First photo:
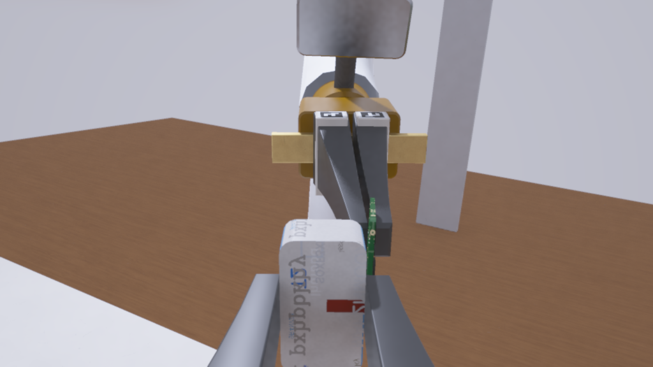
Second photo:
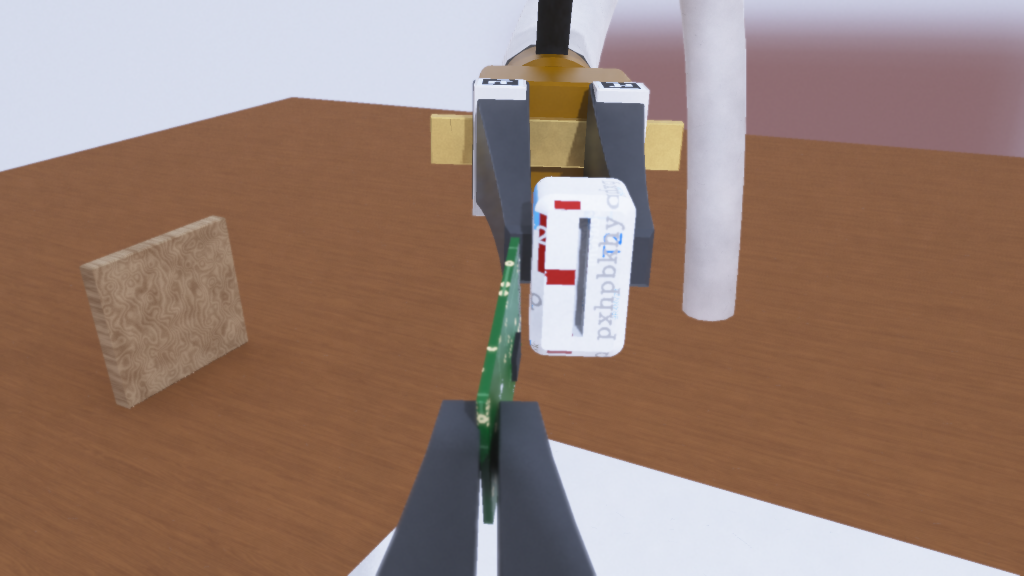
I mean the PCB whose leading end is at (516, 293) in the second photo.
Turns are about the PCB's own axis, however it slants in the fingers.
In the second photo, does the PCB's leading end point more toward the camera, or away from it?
away
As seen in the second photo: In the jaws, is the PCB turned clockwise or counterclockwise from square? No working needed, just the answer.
counterclockwise
